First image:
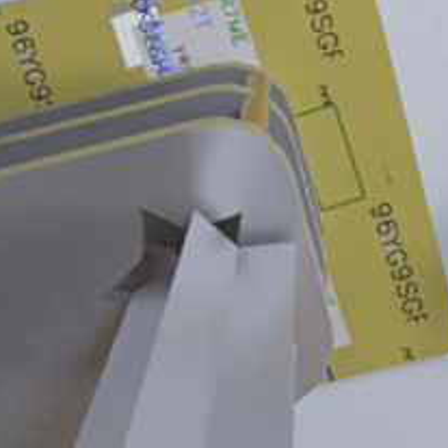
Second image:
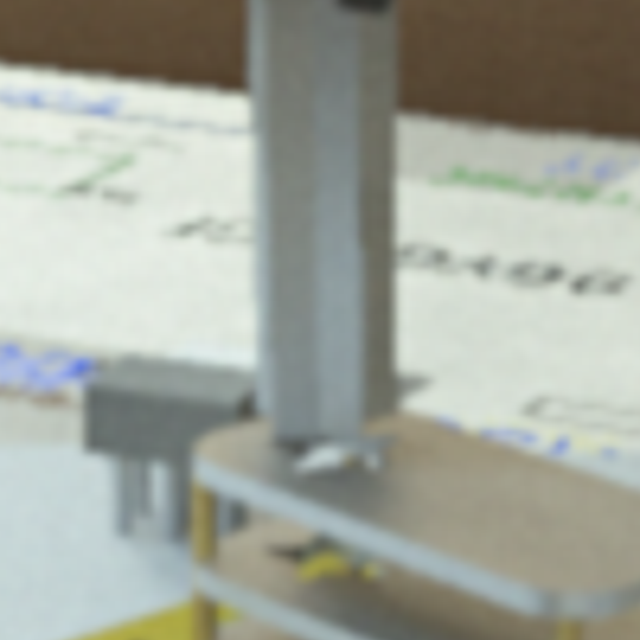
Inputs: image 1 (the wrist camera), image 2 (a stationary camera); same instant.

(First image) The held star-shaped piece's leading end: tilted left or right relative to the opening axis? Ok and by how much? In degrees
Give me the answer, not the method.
Right, 1°

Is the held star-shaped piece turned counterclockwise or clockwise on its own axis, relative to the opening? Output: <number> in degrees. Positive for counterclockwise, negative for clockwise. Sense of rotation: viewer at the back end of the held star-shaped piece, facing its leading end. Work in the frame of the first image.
-15

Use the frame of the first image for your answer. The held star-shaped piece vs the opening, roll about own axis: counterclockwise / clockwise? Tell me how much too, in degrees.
Clockwise, 15°

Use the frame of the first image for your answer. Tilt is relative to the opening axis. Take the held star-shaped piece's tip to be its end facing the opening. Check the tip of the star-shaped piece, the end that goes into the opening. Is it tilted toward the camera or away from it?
Away from it

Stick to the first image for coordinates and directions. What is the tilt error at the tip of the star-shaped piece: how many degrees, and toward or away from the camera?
2° away from the camera
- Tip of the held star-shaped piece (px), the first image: (222, 293)
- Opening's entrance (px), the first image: (186, 278)
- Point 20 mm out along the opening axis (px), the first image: (174, 335)
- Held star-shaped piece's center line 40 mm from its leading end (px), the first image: (199, 422)
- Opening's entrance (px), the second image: (335, 447)
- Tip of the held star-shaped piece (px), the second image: (324, 419)
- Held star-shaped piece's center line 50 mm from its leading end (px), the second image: (321, 177)
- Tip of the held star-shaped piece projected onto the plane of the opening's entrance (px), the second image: (324, 436)
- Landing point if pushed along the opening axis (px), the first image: (224, 284)

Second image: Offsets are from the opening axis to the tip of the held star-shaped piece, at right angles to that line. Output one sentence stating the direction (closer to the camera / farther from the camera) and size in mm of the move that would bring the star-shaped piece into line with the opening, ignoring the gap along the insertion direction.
Move it 6.1 mm closer to the camera.
